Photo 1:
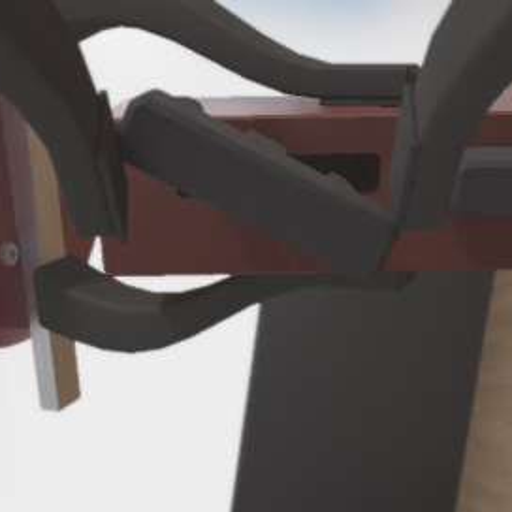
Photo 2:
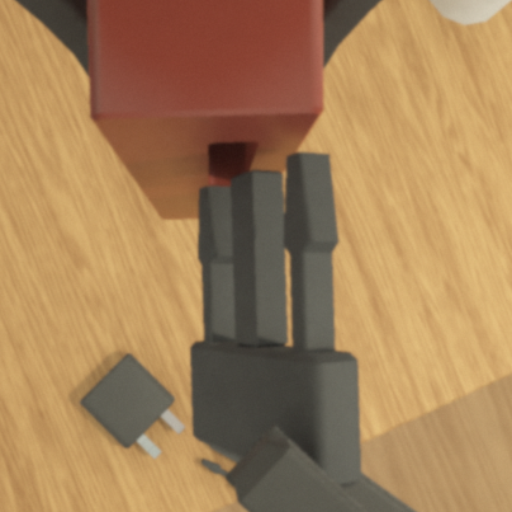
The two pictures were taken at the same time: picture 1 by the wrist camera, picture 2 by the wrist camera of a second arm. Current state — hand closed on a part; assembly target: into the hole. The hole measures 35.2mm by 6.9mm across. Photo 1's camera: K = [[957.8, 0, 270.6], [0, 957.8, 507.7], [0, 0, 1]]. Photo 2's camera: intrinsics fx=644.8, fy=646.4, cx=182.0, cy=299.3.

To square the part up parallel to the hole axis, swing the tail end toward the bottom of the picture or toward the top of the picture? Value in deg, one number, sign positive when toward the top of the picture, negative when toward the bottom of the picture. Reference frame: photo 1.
-1

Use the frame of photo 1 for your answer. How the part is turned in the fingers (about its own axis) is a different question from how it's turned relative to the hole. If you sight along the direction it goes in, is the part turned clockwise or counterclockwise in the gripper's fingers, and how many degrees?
Clockwise, 27 degrees

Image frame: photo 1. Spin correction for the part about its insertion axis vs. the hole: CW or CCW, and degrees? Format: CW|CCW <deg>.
CCW 27

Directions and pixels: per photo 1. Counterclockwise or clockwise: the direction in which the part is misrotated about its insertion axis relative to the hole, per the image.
clockwise

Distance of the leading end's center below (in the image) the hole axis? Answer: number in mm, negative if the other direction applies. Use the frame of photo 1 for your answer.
-3.9

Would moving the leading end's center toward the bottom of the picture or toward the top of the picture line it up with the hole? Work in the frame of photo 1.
Down
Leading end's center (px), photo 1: (260,153)
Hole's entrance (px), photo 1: (278,175)
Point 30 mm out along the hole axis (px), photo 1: (282,207)
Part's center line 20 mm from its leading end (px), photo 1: (259,168)
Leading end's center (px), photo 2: (256,173)
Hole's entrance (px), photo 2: (229,166)
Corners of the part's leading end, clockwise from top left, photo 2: (197,189), (298,151), (331,154), (224,190)
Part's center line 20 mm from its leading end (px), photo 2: (260,302)
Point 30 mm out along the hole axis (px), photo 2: (233,354)
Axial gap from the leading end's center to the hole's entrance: 1.7 mm
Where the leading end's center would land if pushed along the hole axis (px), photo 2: (255,162)
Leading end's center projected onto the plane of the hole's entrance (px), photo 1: (260,151)
